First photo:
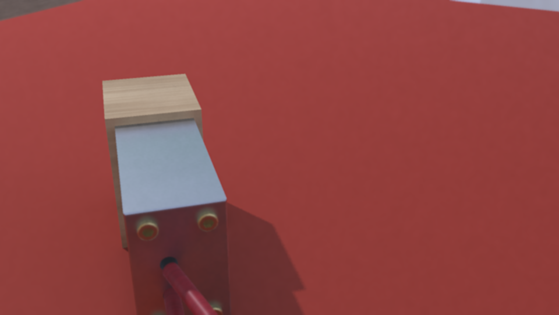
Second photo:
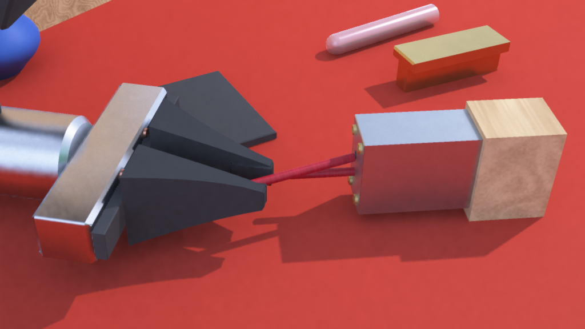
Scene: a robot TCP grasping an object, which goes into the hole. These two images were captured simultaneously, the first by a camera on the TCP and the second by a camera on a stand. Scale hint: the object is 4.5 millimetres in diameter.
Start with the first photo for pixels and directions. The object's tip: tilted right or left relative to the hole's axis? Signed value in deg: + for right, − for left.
-17
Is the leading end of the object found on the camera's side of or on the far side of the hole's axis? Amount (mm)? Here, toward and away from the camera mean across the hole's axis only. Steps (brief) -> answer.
The first photo: tip at [169, 269], hole at [168, 264]
The second photo: tip at [354, 157], hole at [355, 154]
Let g be the gap along the axis, d the offset away from the first photo's camera, and s the offset to the right in the first photo
s ≈ 0.0 mm
In the first photo it looks 1.4 mm out along the axis: 0.59 g + 0.8 d = 1.4
In the second photo it looks 0.8 mm out along the axis: 0.98 g + 0.1 d - 0.15 s = 0.8
Solving: g = 0.7 mm, d = 1.2 mm
Answer: Far side, 1.2 mm
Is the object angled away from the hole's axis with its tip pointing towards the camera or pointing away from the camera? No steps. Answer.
Towards
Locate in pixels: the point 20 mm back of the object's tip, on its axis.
[203, 312]
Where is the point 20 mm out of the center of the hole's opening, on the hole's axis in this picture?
[178, 313]
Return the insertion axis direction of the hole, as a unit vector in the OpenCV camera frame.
[-0.28, -0.43, 0.86]
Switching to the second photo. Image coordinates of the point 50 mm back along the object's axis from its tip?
[261, 182]
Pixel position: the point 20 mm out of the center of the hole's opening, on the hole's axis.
[315, 157]
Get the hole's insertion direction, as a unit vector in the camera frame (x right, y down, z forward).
[0.99, -0.05, 0.10]
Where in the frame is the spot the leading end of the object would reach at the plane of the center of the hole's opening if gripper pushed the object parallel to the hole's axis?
[355, 156]
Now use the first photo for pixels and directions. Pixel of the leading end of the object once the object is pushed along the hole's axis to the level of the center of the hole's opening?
[169, 267]
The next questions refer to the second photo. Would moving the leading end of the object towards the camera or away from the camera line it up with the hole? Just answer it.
Towards
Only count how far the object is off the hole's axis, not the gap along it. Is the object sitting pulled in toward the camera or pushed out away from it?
Pushed out away from the camera, 0.7 mm.
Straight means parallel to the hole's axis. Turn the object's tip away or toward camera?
toward
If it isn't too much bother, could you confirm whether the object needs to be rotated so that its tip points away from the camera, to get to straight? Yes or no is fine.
No
